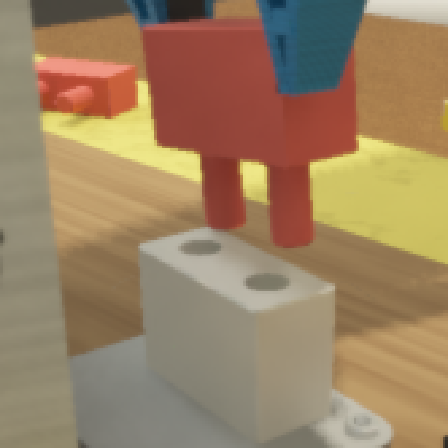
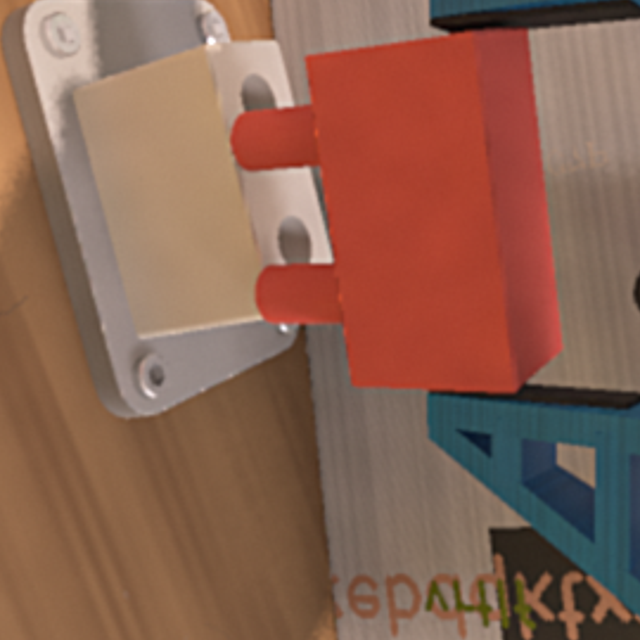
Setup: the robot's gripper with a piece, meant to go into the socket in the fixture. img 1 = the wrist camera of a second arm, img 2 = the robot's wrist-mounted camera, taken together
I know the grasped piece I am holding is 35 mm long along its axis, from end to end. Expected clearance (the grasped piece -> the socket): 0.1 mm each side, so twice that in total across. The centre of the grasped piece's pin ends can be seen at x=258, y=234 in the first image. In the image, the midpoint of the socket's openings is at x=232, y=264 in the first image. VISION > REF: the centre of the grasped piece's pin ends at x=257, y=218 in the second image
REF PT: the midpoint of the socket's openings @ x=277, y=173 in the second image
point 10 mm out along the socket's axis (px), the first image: x=231, y=207
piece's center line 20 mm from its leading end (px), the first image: x=248, y=118
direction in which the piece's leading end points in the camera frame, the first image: [0.08, 0.92, 0.39]
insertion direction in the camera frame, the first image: [-0.01, 0.87, 0.48]
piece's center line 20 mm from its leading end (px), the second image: x=398, y=210
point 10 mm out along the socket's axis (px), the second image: x=340, y=157
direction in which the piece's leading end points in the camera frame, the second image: [-0.87, 0.04, 0.50]
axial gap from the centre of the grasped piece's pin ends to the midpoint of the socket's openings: 1.8 mm
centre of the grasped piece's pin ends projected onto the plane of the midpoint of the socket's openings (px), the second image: x=246, y=221
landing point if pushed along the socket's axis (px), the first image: x=258, y=243

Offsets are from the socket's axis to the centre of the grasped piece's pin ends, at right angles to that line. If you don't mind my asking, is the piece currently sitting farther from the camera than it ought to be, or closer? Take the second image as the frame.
closer

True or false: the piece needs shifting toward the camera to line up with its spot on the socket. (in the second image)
False

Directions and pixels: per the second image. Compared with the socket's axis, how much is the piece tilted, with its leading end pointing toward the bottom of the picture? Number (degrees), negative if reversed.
-8

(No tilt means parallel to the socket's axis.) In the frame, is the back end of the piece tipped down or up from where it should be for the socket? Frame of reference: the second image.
down

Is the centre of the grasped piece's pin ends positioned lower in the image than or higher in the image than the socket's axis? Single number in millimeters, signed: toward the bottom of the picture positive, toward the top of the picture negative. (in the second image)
5.1

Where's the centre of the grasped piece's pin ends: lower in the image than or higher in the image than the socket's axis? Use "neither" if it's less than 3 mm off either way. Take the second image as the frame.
lower

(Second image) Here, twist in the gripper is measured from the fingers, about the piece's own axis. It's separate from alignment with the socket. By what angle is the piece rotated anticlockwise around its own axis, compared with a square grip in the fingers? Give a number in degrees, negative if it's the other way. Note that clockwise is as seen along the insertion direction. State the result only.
12

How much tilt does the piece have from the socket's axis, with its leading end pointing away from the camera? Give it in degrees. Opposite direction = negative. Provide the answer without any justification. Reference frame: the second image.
0

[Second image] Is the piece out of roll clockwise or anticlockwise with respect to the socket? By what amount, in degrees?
anticlockwise, 1°
